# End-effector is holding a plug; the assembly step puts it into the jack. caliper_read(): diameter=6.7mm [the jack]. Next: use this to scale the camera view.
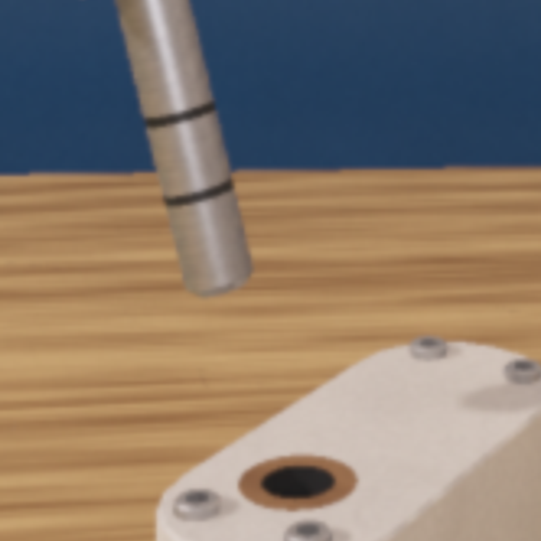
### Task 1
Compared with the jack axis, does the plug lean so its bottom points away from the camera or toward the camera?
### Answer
toward
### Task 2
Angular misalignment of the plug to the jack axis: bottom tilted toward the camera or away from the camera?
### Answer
toward
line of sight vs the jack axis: 63°
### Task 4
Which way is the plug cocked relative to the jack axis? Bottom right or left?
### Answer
right
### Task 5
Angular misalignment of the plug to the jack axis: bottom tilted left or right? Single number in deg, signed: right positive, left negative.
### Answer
+15
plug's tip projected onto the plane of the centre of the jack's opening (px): (216, 453)
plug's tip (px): (222, 289)
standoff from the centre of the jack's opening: 16.3 mm
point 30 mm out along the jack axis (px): (311, 167)
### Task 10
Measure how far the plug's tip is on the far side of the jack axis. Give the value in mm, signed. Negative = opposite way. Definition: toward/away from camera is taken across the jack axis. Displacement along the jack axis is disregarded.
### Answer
+6.4
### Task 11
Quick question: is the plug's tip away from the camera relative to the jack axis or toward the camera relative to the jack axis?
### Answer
away
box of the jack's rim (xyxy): [260, 465, 335, 499]
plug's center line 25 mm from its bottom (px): (159, 30)
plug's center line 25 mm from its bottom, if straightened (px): (231, 28)
